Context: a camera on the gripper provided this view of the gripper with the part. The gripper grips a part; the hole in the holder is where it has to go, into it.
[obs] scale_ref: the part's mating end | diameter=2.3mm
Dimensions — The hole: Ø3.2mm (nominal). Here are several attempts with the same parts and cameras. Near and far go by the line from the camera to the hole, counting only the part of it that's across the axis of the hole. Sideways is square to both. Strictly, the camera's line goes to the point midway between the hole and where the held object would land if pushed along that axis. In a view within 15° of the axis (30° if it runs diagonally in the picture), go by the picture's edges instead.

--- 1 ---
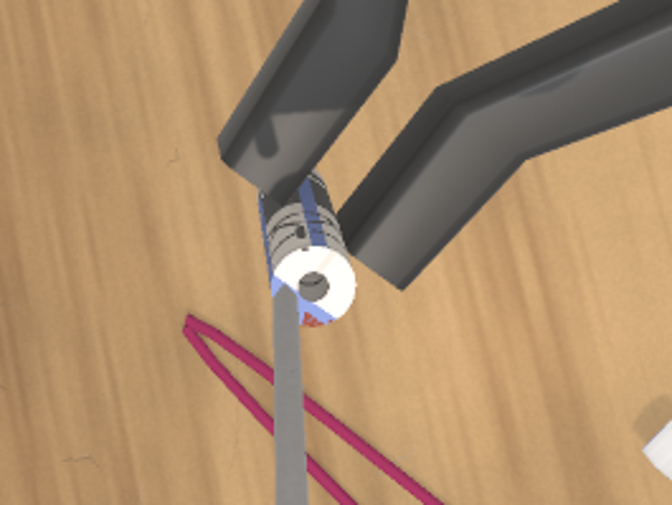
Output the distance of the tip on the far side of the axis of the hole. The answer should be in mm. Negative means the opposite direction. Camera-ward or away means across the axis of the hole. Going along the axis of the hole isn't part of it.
-4
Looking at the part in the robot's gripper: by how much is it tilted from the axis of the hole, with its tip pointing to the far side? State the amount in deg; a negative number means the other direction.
-3
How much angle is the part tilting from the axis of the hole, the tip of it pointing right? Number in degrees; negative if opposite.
4
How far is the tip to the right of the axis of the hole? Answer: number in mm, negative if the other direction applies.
-3

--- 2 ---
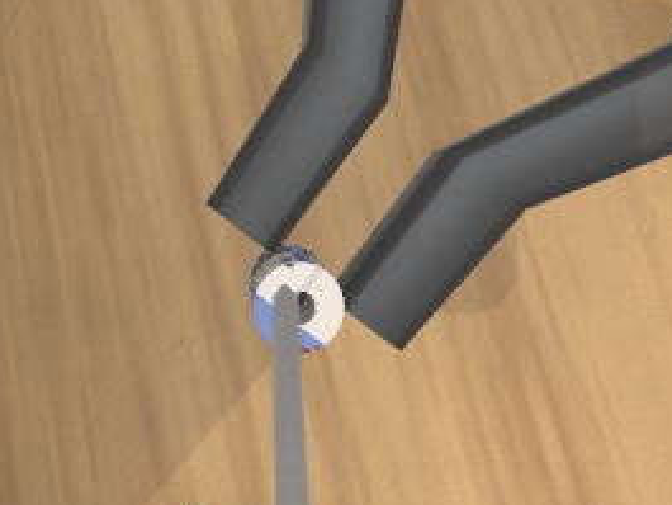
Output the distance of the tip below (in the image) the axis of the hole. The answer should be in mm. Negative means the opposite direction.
-2
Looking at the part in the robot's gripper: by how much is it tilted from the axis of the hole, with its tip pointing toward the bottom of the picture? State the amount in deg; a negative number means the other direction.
-19
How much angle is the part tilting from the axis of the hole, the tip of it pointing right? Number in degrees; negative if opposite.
1
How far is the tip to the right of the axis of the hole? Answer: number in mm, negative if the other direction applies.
-1

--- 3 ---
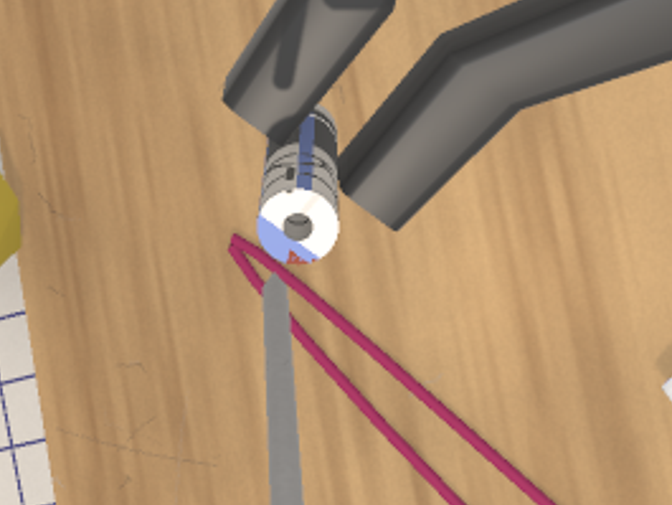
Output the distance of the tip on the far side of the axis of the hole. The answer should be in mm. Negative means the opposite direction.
-2
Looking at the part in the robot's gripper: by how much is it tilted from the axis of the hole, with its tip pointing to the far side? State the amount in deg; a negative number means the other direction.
-1
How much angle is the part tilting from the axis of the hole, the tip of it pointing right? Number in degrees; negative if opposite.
-4
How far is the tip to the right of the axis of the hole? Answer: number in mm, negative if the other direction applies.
-2

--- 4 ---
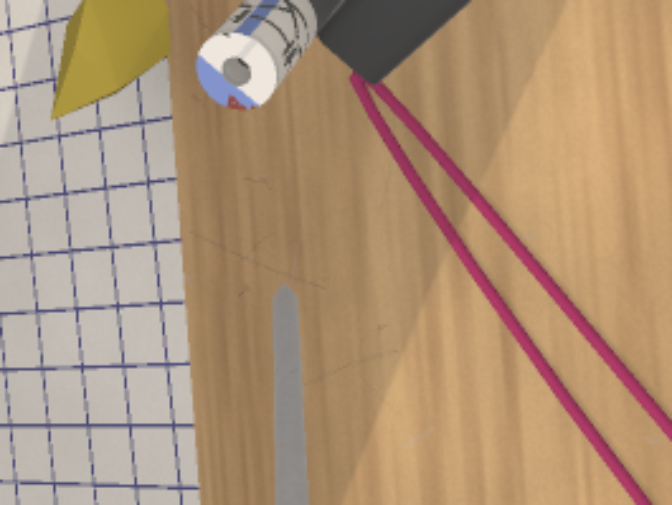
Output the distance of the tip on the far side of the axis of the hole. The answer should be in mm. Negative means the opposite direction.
6
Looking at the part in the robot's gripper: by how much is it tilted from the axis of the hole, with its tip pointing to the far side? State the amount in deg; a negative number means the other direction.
17
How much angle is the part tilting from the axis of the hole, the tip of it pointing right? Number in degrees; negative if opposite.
-11
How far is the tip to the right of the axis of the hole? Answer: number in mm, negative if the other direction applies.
16

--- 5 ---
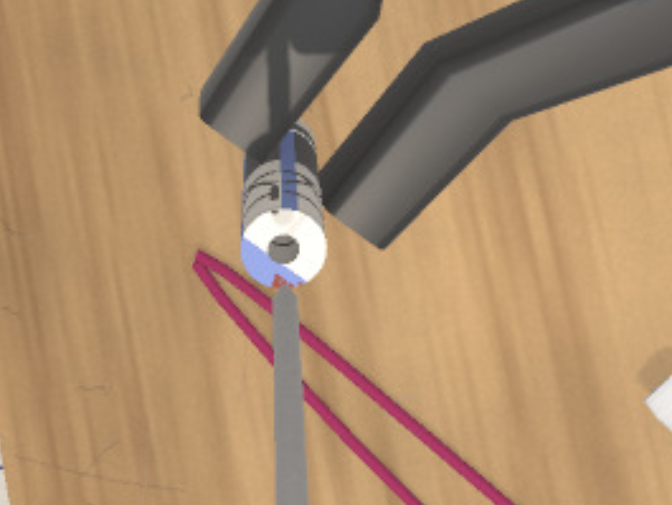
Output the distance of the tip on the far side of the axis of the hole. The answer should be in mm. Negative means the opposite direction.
0
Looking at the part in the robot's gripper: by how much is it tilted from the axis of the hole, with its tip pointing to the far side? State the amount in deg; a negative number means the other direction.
0
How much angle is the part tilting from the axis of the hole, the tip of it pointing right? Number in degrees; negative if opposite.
0
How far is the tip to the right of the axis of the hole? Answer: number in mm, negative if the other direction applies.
0

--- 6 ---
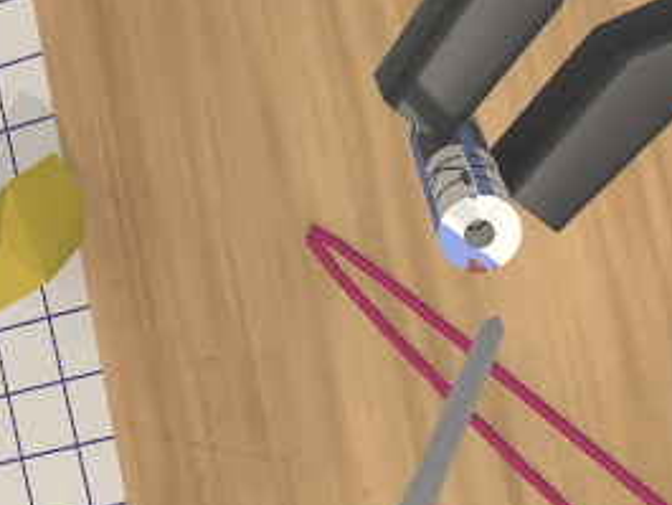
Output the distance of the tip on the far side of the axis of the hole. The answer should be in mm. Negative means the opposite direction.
3
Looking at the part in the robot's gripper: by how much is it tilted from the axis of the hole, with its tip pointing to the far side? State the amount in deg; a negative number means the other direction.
11
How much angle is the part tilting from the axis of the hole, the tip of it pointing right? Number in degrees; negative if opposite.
16

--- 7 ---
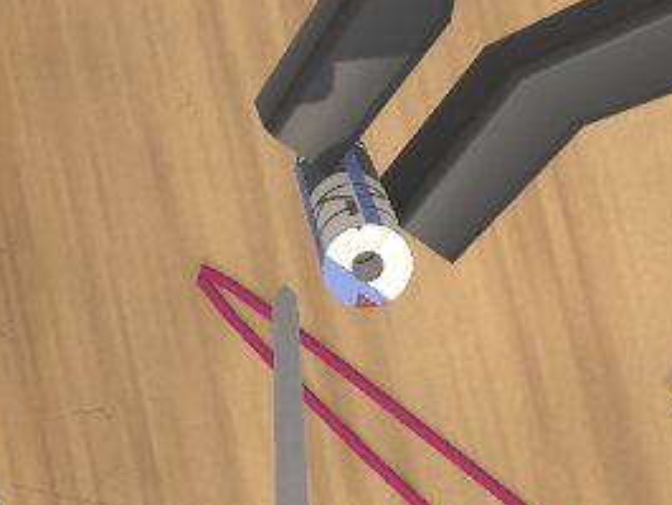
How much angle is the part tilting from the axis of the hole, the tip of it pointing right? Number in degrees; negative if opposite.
4
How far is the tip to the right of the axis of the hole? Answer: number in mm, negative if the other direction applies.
-8
